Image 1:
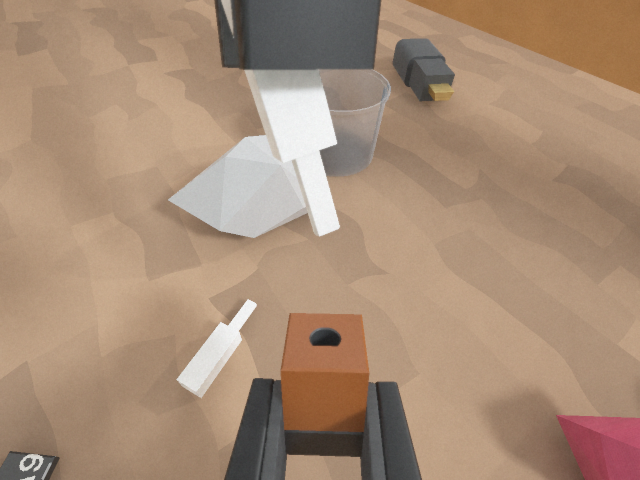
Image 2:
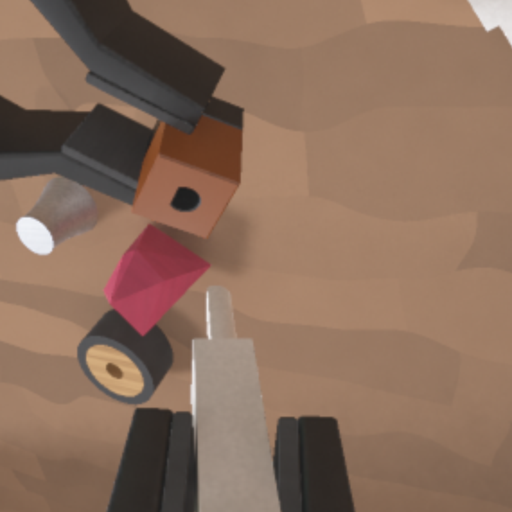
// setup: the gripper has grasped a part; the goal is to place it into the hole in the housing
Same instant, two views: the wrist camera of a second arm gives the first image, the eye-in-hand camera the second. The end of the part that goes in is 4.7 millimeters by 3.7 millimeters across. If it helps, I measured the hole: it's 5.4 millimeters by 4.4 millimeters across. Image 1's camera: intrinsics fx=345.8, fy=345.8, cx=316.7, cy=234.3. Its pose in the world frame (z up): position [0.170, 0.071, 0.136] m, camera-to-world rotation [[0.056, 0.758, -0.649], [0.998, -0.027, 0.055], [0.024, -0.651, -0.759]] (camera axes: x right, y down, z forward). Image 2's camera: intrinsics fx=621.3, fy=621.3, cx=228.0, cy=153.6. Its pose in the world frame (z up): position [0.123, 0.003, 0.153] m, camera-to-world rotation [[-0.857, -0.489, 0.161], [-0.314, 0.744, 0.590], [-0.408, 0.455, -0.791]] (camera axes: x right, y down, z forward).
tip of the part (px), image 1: (327, 230)
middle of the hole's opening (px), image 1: (325, 338)
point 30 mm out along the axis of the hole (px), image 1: (327, 181)
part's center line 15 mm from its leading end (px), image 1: (303, 148)
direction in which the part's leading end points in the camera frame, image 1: [0.27, 0.87, 0.42]
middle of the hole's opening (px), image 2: (184, 199)
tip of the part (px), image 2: (215, 297)
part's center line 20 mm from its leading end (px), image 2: (224, 397)
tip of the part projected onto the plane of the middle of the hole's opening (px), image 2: (222, 213)
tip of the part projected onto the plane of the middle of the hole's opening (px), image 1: (325, 313)

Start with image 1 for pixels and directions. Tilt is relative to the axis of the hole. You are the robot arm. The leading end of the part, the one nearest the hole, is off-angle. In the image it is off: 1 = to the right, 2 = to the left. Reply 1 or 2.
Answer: 1

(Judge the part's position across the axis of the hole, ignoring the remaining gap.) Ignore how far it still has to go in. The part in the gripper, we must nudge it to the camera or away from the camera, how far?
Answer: To the camera, 7.2 mm.

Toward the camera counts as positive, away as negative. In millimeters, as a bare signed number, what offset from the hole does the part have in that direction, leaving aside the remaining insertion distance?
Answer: -7.2

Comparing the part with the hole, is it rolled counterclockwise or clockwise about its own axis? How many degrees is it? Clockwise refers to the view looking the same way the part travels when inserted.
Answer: 20 degrees counterclockwise

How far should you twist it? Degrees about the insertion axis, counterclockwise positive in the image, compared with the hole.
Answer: -20

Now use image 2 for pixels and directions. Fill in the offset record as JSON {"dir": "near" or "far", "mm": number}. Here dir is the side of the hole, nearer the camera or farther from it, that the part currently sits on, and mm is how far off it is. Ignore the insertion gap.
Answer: {"dir": "far", "mm": 2.2}

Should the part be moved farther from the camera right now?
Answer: No
